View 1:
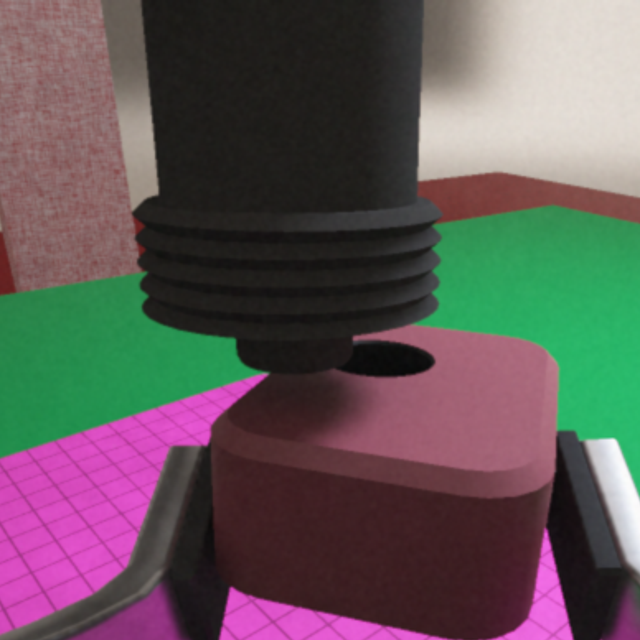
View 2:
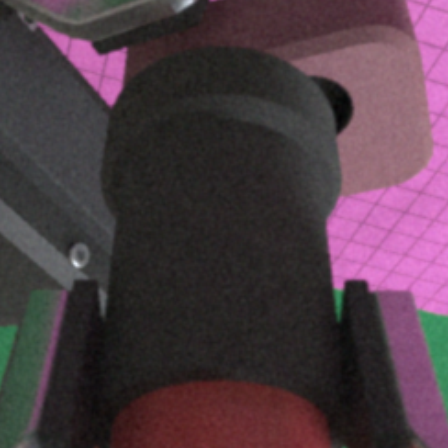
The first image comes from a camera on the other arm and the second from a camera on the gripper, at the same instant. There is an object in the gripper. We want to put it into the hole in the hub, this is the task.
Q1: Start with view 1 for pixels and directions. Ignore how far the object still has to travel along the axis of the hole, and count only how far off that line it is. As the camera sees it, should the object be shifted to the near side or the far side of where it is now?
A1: the far side

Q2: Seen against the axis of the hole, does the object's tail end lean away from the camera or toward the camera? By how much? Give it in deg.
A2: 1° away

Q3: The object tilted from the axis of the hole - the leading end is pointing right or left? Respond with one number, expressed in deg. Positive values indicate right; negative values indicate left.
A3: 2
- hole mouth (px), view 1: (377, 357)
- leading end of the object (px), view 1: (295, 356)
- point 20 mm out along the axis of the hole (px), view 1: (387, 181)
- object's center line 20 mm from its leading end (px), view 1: (289, 155)
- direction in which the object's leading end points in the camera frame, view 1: [-0.02, 0.94, 0.35]
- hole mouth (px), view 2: (305, 112)
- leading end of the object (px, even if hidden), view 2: (221, 109)
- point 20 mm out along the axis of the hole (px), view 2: (317, 222)
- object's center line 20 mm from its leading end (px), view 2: (221, 219)
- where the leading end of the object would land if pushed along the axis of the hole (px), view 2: (221, 96)
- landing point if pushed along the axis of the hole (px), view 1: (295, 378)
